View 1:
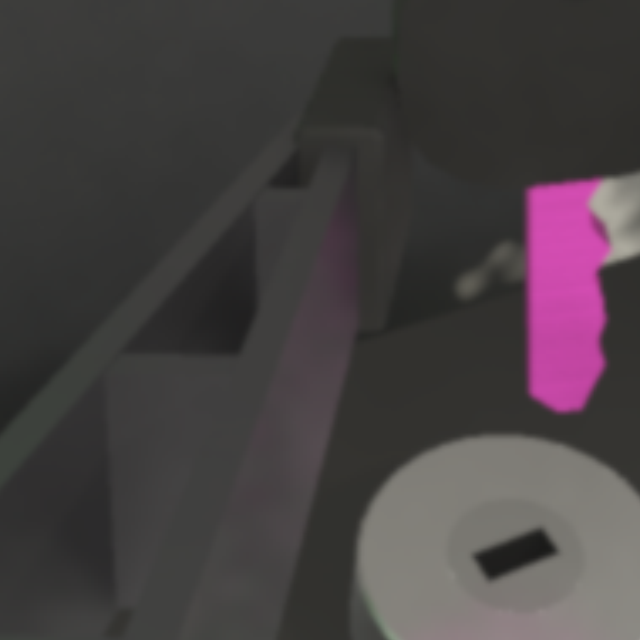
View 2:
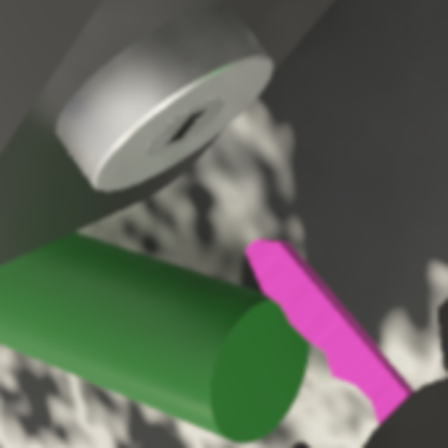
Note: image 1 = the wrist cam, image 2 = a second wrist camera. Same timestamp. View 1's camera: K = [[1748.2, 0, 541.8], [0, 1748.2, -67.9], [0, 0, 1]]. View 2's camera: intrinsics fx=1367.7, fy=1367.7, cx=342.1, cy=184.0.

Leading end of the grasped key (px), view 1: [567, 397]
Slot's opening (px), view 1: [515, 554]
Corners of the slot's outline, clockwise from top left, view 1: [470, 554], [542, 526], [560, 553], [488, 582]
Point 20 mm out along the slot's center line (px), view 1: [541, 400]
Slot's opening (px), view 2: [186, 126]
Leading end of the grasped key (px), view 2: [254, 244]
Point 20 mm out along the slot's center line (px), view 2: [270, 244]
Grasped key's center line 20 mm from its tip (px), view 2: [347, 354]
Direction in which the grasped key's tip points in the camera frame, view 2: [-0.63, -0.71, 0.31]
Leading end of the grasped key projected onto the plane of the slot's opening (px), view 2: [178, 138]
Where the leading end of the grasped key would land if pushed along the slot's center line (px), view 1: [542, 536]
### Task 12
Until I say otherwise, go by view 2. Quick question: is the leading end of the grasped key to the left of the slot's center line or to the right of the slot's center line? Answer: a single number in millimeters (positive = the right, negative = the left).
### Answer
-1.8
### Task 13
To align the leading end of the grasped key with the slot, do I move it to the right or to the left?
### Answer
Right
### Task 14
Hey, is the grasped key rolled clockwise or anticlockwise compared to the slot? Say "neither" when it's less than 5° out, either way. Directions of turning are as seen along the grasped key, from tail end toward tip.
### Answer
Clockwise
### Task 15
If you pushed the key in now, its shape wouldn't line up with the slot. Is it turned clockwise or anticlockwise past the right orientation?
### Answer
It's turned clockwise past it.
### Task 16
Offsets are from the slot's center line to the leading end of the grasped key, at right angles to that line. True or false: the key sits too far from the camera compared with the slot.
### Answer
True
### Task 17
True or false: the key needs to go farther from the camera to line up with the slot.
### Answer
False
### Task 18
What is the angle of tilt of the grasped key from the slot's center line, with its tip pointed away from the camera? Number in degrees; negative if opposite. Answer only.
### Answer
+10
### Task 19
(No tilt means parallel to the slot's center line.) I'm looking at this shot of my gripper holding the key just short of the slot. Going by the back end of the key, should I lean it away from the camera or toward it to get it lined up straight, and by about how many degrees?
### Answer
Away from the camera, 10°
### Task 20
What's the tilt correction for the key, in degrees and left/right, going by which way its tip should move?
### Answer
4° right
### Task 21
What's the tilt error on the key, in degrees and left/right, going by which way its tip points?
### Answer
4° left
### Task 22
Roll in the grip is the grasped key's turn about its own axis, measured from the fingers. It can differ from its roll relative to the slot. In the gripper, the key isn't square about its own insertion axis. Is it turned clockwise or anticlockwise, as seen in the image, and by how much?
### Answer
anticlockwise, 10°
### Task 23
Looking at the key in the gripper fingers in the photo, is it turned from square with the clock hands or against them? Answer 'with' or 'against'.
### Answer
against
